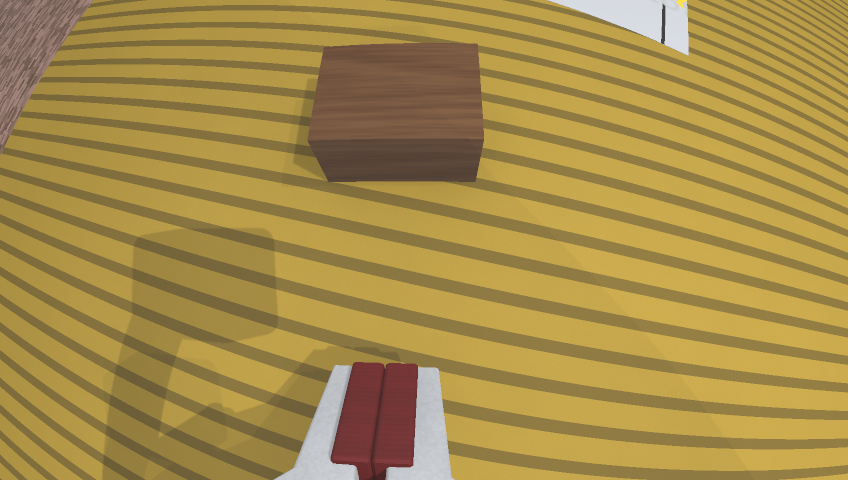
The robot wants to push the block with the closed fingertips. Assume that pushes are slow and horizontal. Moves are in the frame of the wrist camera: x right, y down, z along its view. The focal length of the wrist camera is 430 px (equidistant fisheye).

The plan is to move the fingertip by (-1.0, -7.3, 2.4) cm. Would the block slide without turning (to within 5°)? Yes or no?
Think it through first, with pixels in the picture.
The push goes from (387, 391) to (357, 94).
In the picture, it goes mostly up.
The center of mass is at (400, 112). Projected to the push's height, it's at (398, 98).
The push's line passes left of the center of mass.
Pushing up, left of the center of mass, turns it clockwise.
Answer: No

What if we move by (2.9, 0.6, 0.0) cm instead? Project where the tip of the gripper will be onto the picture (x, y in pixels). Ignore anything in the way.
(515, 413)
